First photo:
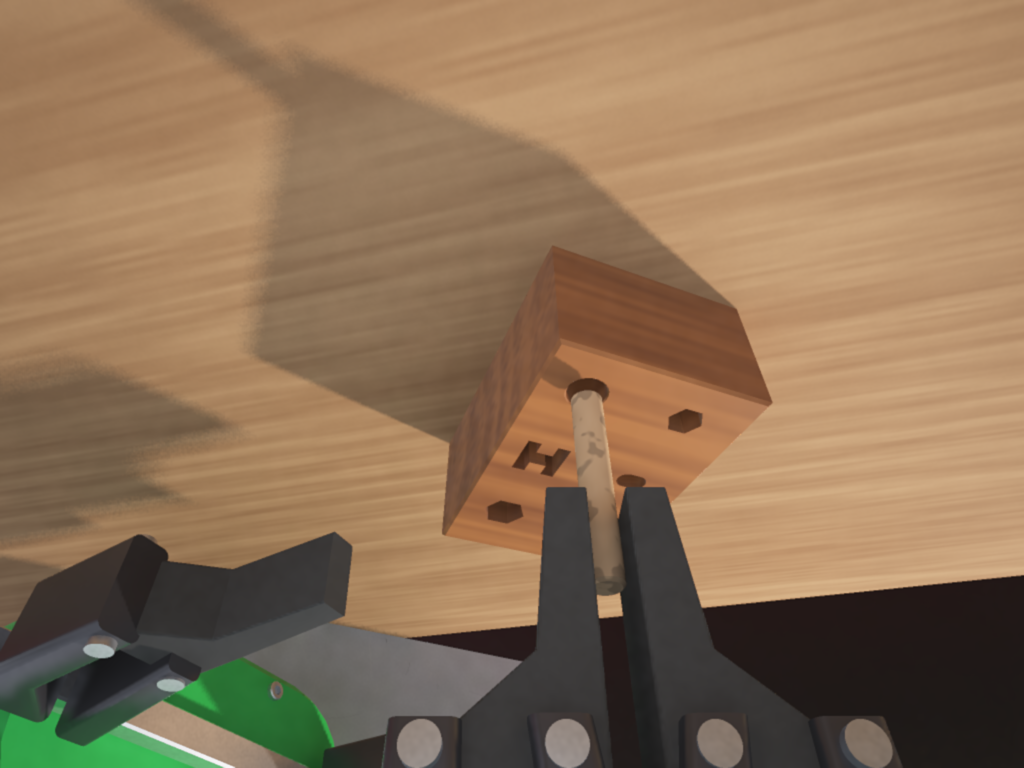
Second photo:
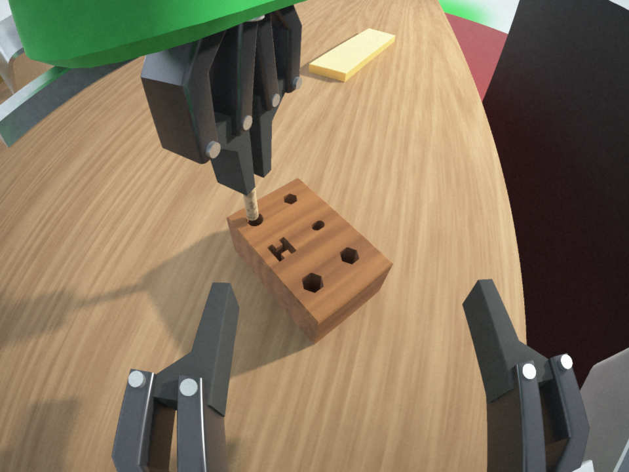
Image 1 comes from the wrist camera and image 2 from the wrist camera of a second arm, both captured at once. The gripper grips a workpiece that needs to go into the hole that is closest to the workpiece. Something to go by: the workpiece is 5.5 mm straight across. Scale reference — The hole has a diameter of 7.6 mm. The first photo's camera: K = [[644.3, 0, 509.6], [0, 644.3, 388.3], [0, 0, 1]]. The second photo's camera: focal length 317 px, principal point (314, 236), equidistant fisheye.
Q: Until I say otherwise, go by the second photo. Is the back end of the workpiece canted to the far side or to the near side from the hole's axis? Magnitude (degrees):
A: 0°
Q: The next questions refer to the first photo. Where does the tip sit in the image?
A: (586, 398)
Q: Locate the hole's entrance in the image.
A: (586, 393)
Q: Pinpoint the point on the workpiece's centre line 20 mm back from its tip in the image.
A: (596, 492)
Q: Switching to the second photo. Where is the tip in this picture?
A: (252, 216)
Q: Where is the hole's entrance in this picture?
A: (254, 219)
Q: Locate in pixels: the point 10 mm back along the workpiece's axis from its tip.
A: (250, 202)
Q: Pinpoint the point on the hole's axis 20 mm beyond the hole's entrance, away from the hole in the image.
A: (250, 189)
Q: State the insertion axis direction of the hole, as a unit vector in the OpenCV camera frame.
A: [-0.05, 0.58, 0.81]
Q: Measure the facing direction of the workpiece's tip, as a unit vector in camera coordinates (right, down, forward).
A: [-0.06, 0.58, 0.81]
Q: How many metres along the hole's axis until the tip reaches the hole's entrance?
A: 0.0020 m
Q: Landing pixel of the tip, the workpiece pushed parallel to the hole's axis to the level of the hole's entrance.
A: (253, 219)
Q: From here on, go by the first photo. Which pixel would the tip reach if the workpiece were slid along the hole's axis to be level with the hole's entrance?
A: (585, 390)
